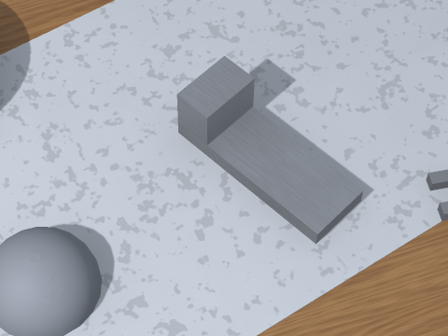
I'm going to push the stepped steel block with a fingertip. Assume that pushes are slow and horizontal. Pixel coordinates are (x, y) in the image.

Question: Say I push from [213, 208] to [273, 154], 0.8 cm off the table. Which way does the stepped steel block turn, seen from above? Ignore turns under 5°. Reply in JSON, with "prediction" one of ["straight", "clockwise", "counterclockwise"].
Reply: {"prediction": "counterclockwise"}
